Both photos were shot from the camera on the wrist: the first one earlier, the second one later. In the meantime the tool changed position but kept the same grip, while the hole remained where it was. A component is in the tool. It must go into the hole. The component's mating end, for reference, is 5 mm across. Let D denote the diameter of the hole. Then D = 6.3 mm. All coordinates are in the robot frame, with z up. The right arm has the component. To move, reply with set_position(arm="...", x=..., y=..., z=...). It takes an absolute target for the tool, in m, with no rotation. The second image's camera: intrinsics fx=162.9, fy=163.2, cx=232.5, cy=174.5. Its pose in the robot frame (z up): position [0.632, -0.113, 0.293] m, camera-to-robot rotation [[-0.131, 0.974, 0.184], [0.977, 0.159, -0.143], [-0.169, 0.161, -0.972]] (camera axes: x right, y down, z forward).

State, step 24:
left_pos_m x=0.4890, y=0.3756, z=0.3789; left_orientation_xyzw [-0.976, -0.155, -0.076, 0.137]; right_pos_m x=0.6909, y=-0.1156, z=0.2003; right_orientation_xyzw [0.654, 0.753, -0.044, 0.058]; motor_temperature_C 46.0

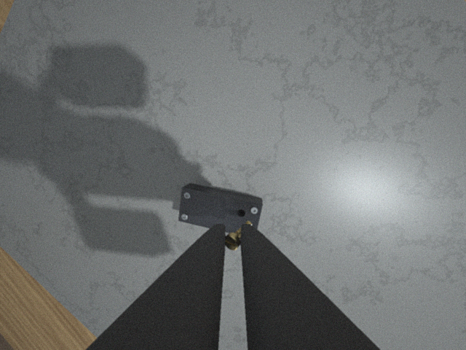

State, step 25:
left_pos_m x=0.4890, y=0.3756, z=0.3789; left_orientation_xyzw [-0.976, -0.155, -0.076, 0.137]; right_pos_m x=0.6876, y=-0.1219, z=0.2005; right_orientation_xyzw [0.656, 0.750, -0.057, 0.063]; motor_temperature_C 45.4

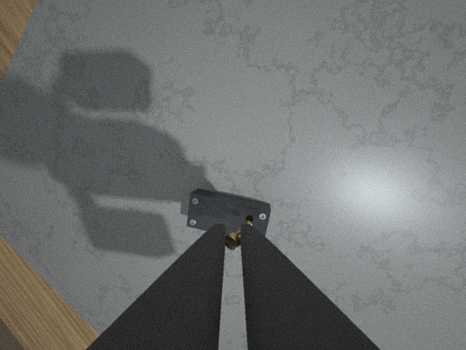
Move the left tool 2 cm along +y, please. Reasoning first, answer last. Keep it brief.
Now at x=0.4890, y=0.3756, z=0.3789
Move by x=0.0000, y=0.0200, z=0.0000
x: 0.4890 + 0.0000 = 0.4890
y: 0.3756 + 0.0200 = 0.3956
z: 0.3789 + 0.0000 = 0.3789
Answer: set_position(arm="left", x=0.4890, y=0.3956, z=0.3789)
